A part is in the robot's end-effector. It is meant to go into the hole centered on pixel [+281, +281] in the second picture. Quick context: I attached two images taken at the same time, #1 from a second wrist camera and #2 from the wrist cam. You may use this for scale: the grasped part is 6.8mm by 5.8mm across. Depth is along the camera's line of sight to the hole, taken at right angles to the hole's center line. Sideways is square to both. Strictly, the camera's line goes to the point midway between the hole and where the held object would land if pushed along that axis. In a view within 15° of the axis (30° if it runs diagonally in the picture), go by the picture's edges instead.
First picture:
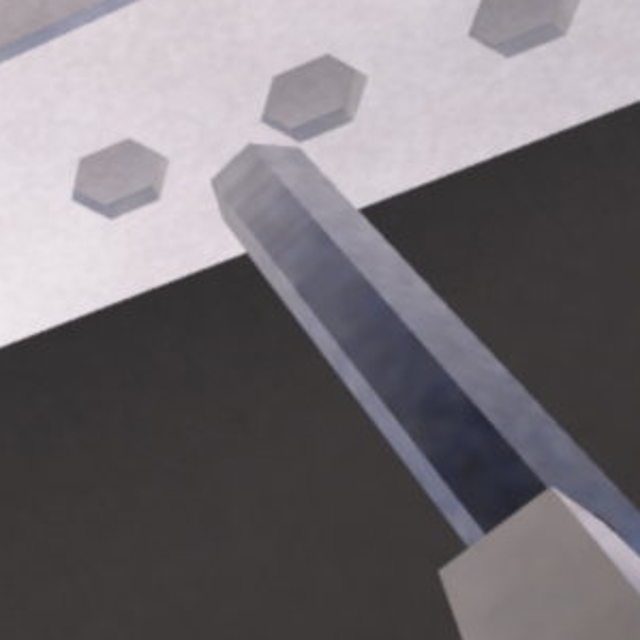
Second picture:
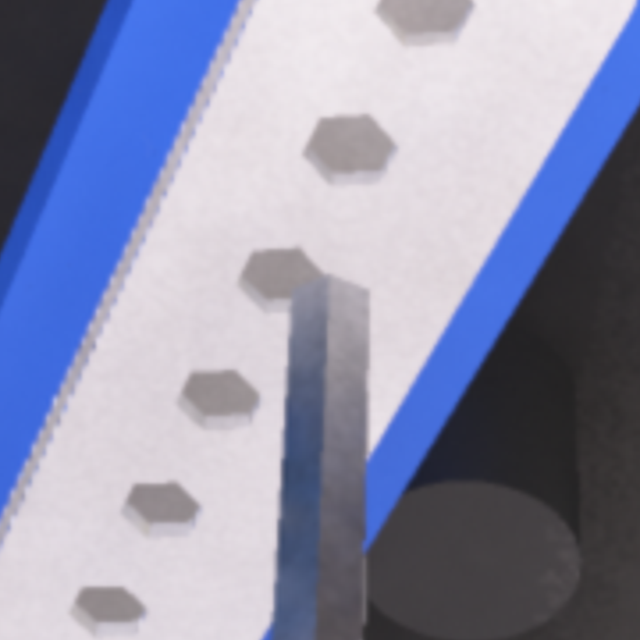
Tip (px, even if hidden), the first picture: [257, 180]
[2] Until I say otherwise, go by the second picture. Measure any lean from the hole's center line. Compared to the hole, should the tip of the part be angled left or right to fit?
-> Right.
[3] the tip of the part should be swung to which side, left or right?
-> right
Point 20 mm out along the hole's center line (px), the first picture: [450, 288]
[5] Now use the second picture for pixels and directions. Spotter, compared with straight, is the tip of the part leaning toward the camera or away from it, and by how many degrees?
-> Toward the camera, 6°
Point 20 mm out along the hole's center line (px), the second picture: [256, 453]
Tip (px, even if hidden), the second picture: [331, 301]
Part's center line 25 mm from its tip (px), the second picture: [320, 567]
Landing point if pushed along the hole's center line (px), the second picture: [338, 235]
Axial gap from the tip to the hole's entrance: 8.2 mm
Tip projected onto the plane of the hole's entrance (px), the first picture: [216, 111]
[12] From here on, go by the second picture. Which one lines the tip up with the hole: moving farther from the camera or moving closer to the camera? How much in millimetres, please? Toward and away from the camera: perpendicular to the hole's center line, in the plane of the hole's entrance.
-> Farther, 5.3 mm
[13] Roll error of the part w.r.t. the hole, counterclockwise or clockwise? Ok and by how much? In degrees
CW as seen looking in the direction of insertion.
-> Counterclockwise, 24°
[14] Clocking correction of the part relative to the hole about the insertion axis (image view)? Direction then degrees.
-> CW 24 deg
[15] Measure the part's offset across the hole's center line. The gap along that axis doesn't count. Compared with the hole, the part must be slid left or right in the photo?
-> Left
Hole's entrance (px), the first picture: [313, 99]
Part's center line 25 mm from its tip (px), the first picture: [470, 435]
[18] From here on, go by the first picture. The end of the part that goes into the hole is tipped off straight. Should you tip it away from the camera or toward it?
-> toward
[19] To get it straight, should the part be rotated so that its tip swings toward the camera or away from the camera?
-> Toward the camera
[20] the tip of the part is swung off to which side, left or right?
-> left
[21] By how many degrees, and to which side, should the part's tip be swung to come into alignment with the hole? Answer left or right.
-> 6 degrees, right
